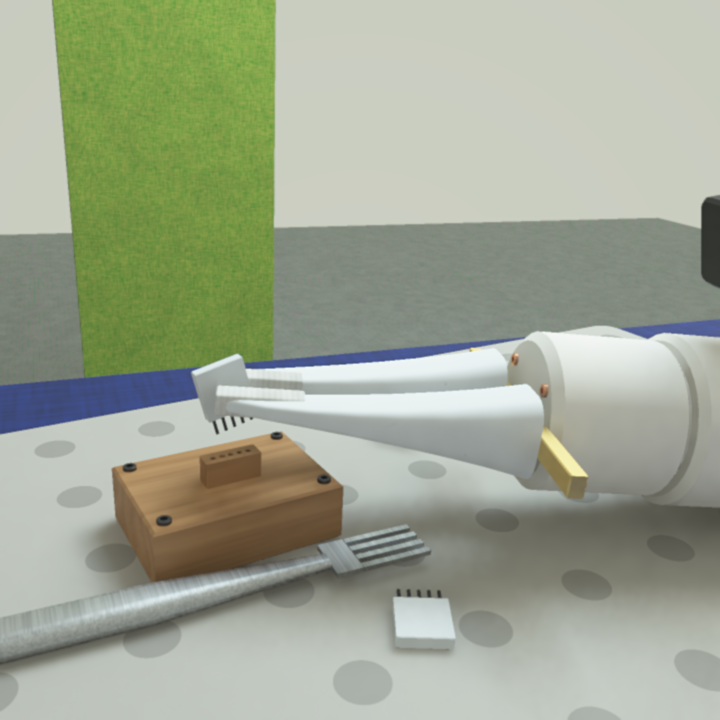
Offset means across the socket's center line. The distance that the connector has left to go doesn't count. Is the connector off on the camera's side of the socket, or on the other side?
the other side
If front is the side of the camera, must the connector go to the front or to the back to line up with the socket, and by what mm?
To the front, 3.3 mm.
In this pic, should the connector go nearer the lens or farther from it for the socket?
Nearer
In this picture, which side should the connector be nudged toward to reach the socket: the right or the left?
It should be nudged toward the left.
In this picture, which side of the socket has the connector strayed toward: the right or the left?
It has strayed toward the right.
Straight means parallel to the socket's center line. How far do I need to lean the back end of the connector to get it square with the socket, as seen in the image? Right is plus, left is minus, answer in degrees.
14°
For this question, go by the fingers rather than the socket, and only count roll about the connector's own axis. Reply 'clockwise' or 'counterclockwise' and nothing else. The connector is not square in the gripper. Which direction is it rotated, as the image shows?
counterclockwise
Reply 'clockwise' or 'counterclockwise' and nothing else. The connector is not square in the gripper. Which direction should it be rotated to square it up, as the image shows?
clockwise
